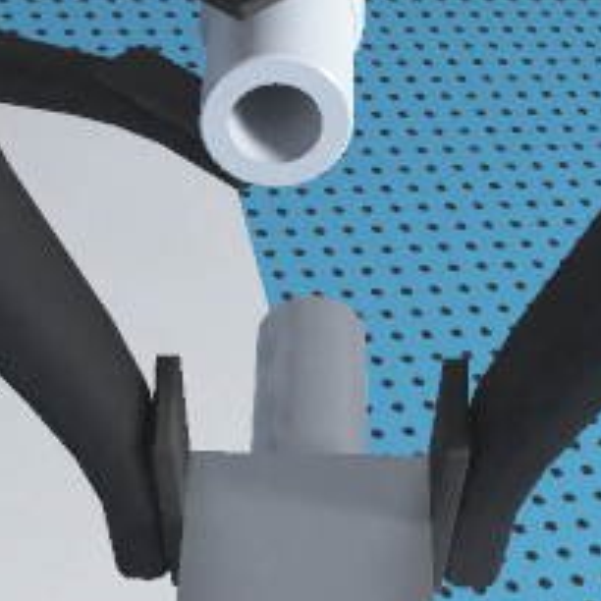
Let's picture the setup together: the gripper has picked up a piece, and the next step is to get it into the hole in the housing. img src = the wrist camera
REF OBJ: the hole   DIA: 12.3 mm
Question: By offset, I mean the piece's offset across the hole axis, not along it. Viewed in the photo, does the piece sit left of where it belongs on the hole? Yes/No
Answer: No
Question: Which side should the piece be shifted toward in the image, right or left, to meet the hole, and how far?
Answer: Left, 5 mm
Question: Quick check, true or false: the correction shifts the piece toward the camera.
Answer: False
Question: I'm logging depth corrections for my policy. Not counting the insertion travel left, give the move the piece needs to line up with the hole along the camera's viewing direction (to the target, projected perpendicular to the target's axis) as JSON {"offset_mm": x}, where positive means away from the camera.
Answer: {"offset_mm": 3}
